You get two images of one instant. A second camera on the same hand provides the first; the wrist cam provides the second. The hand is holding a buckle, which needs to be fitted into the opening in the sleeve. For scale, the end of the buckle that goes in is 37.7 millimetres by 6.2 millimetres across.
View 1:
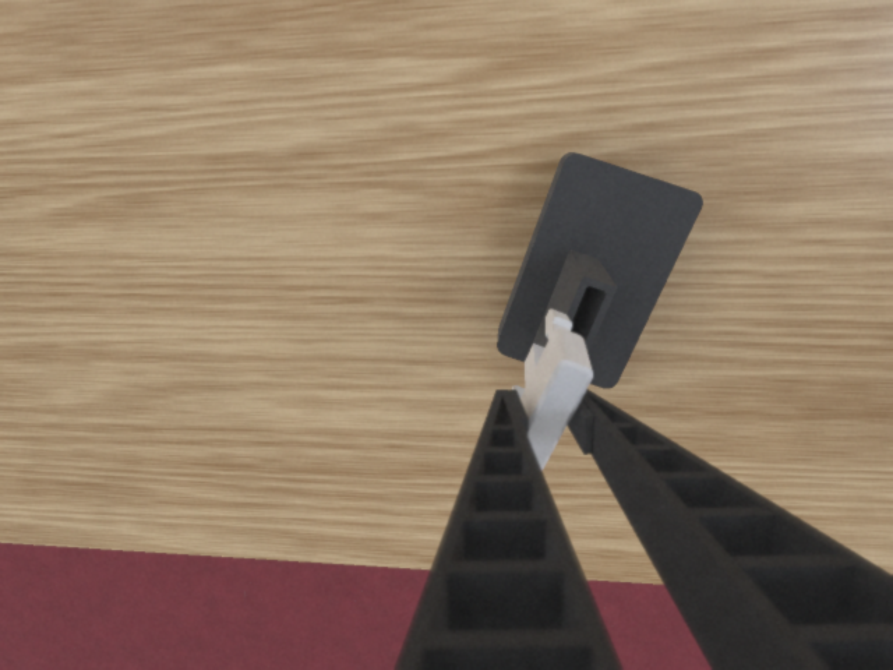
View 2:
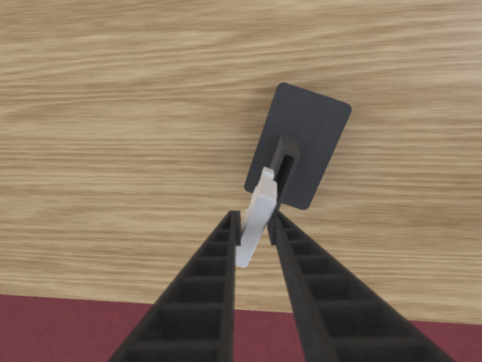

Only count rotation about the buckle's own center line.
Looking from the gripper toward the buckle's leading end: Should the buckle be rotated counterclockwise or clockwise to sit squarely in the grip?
Counterclockwise

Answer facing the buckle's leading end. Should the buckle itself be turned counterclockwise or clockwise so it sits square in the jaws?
Clockwise
